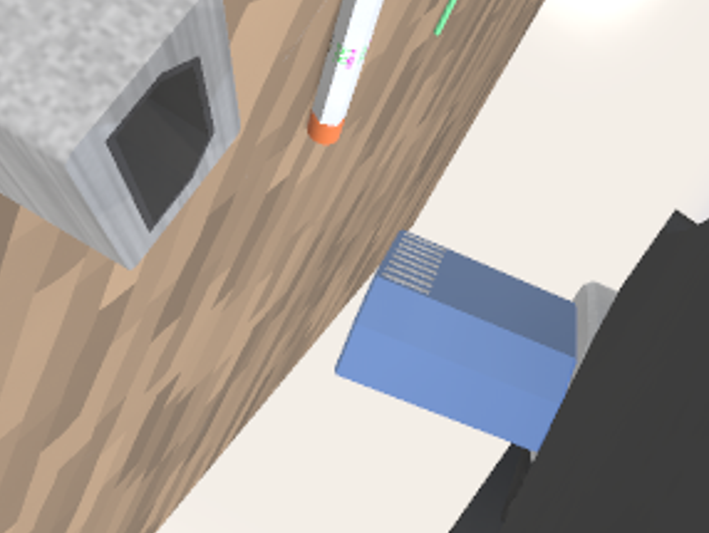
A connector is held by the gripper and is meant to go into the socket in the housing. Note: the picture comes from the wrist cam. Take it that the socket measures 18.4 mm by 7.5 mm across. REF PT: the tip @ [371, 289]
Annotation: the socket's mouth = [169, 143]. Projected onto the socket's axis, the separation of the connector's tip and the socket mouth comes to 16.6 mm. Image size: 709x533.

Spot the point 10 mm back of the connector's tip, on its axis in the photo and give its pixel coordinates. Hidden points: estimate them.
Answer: [493, 339]
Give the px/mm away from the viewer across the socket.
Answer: 4.4
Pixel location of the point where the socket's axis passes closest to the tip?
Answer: [376, 274]
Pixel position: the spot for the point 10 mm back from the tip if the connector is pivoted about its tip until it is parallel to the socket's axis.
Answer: [482, 359]
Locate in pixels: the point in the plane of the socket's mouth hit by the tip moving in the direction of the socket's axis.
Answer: [175, 166]
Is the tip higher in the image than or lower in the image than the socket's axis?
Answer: Lower
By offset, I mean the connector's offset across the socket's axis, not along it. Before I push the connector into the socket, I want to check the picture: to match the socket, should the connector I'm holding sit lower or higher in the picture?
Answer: higher
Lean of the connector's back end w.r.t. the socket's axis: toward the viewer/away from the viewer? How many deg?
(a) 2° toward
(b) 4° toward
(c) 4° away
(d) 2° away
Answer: d
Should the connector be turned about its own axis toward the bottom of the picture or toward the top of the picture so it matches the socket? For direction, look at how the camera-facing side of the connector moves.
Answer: Up
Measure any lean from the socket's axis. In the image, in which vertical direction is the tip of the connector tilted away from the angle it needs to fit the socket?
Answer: Down
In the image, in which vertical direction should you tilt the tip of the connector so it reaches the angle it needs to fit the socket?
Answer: Up
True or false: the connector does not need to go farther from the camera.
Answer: True
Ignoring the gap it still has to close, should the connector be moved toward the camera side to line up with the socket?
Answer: Yes
